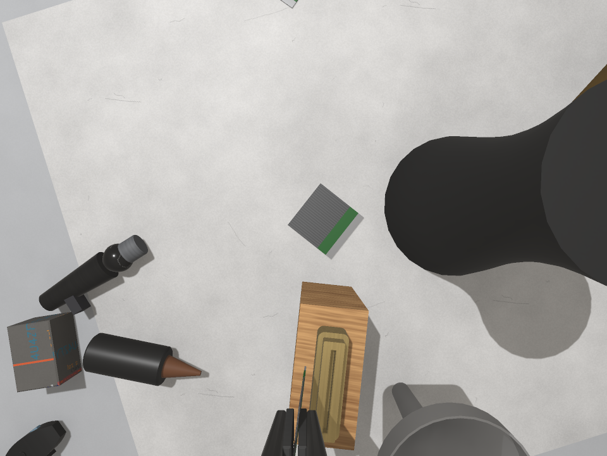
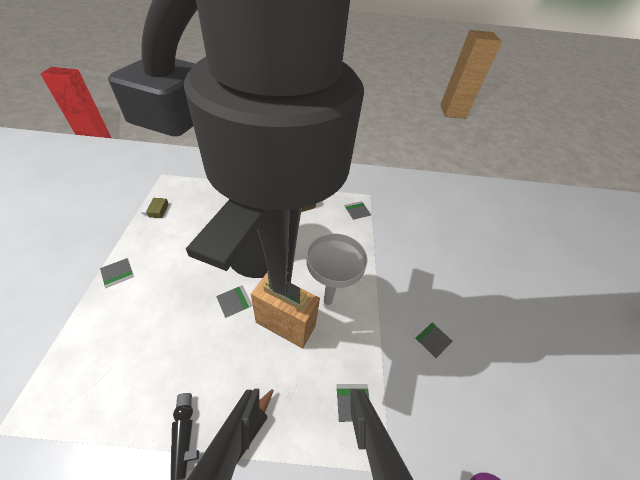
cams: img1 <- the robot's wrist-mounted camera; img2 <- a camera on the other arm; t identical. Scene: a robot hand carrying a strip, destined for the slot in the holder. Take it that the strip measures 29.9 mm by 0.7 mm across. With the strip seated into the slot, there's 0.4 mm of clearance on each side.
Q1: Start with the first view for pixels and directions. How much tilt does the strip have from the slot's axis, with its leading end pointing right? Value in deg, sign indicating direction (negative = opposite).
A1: 3

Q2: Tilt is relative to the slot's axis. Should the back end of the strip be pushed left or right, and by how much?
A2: Right, 3°

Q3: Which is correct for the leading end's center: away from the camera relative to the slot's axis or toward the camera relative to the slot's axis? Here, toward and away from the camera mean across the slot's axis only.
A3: away

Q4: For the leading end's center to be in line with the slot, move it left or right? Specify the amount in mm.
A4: 11 mm right

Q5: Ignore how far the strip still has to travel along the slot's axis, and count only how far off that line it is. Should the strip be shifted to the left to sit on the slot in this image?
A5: No

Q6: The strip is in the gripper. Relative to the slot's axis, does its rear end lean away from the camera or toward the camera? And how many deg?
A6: 0°

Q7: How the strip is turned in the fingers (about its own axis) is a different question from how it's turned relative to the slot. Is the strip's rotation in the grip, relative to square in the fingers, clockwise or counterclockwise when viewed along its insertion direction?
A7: Clockwise
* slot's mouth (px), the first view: [329, 392]
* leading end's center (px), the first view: [300, 406]
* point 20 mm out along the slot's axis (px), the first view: [333, 419]
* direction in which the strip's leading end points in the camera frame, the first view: [0.05, 0.01, 1.00]
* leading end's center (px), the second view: [284, 298]
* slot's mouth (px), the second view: [285, 287]
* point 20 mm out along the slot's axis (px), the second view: [285, 274]
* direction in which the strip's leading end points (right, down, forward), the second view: [-0.04, 0.61, 0.79]
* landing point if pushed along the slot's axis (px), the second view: [284, 299]
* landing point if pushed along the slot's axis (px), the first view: [300, 404]

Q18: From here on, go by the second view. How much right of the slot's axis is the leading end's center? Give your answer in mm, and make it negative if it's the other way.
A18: -1

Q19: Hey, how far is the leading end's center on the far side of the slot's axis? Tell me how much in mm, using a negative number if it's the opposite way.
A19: -12

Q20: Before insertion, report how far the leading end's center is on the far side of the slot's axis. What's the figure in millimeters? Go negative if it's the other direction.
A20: -12

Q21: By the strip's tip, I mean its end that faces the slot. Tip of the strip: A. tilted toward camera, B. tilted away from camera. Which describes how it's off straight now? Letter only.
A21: B
